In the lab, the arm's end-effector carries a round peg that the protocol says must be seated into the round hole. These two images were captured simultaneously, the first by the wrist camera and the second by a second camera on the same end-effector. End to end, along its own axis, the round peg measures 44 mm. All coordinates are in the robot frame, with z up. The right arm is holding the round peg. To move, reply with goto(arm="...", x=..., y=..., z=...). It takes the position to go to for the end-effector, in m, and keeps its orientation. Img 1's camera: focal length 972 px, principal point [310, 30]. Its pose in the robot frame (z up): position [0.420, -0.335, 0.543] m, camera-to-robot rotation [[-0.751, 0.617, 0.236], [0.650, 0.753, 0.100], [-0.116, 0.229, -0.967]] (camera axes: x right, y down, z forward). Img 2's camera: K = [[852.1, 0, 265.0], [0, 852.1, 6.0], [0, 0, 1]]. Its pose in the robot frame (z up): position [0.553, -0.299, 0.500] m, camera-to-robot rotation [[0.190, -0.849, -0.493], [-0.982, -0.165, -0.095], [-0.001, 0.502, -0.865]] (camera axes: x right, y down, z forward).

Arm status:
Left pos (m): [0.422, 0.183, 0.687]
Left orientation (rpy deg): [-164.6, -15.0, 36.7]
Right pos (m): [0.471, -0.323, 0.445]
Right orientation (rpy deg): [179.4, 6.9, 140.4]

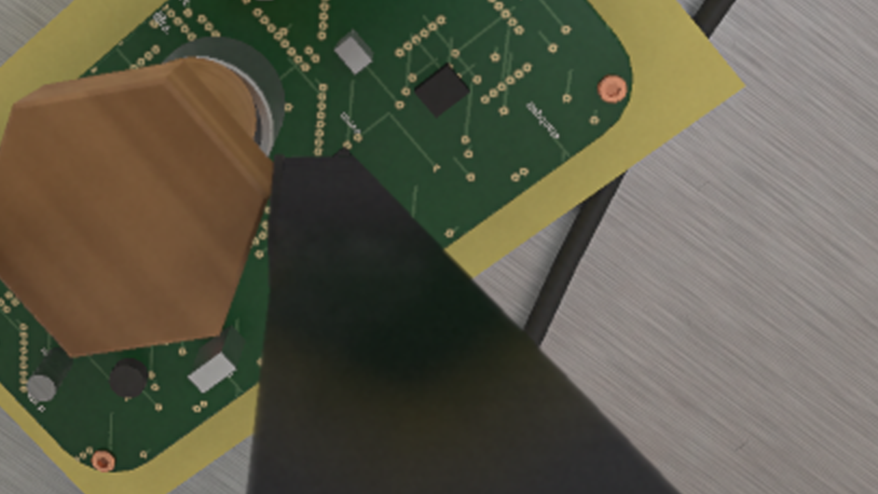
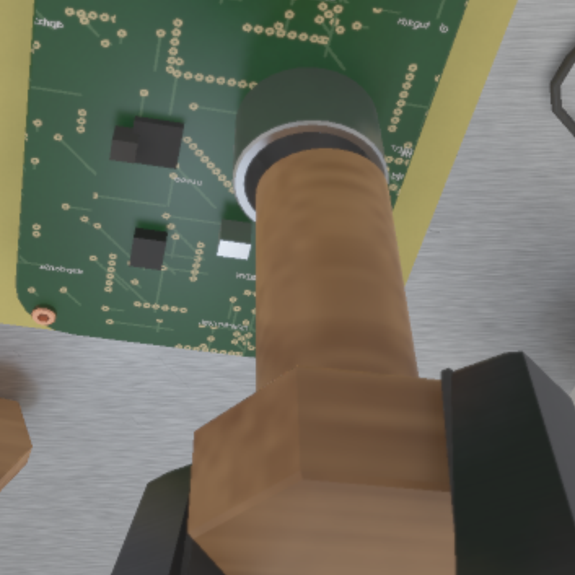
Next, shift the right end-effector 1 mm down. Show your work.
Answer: Now at [0.471, -0.323, 0.445]
Move by [0.000, 0.000, -0.001]
x: 0.471 + 0.000 = 0.471
y: -0.323 + 0.000 = -0.323
z: 0.445 - 0.001 = 0.444
Answer: goto(arm="right", x=0.471, y=-0.323, z=0.444)

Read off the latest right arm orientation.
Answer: [179.4, 6.9, 140.4]

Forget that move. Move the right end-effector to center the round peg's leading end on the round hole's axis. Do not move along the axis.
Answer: goto(arm="right", x=0.472, y=-0.321, z=0.445)
